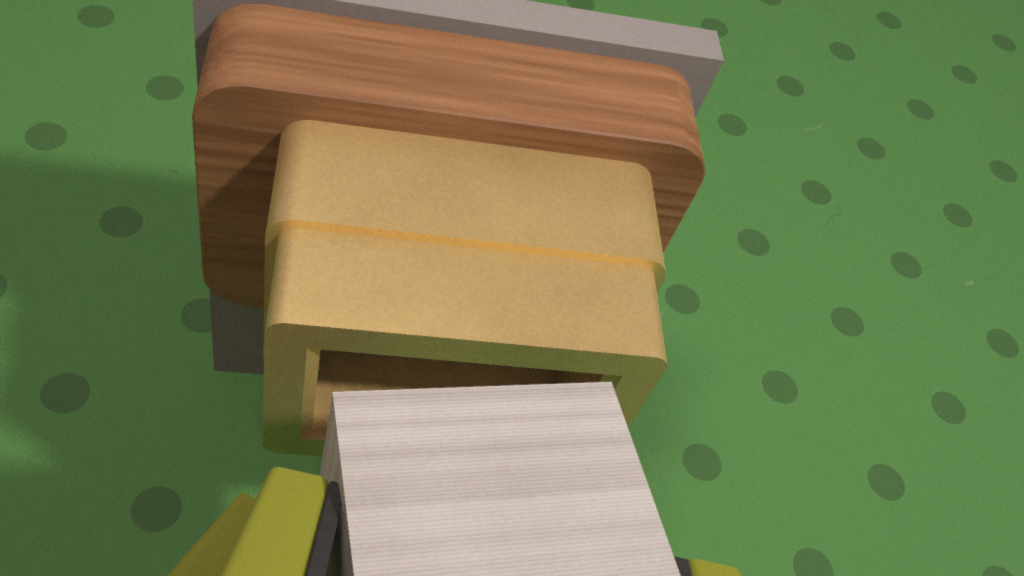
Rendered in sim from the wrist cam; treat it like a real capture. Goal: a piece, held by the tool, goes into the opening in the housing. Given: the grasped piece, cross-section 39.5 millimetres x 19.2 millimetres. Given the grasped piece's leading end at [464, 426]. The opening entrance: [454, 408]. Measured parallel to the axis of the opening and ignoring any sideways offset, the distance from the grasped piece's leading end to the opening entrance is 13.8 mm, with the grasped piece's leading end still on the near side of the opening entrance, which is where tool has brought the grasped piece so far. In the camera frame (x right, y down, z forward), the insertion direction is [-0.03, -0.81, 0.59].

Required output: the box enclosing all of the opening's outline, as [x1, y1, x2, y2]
[311, 356, 607, 452]
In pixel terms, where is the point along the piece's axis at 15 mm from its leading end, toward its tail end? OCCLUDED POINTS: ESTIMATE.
[485, 518]
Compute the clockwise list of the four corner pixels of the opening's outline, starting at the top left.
[319, 356], [607, 381], [566, 452], [311, 434]
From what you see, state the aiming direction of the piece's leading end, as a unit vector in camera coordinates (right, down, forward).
[-0.21, -0.73, 0.65]
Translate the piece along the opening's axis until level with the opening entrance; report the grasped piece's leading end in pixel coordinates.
[464, 345]
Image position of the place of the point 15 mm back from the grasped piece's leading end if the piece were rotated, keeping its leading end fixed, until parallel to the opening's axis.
[465, 526]
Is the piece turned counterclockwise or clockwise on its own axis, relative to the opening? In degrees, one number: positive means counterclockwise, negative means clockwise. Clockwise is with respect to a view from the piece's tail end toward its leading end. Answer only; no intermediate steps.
-2
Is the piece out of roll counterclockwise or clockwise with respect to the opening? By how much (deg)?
2° clockwise
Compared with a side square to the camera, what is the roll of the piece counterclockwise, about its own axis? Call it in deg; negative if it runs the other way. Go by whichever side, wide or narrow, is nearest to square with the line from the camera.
-18
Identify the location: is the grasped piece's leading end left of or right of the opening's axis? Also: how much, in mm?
1.7 mm right
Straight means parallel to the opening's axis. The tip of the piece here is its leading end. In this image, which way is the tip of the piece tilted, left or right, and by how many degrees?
Left, 10 degrees
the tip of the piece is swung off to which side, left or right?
left
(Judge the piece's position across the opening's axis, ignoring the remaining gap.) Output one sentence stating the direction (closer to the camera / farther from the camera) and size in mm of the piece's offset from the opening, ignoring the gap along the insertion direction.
The piece is 19.5 mm closer to the camera.
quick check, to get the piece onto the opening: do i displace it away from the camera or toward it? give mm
away from the camera, 19.5 mm
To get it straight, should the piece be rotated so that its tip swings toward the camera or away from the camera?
Toward the camera
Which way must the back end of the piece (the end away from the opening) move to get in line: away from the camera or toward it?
Away from the camera
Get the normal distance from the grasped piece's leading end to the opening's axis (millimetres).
19.6
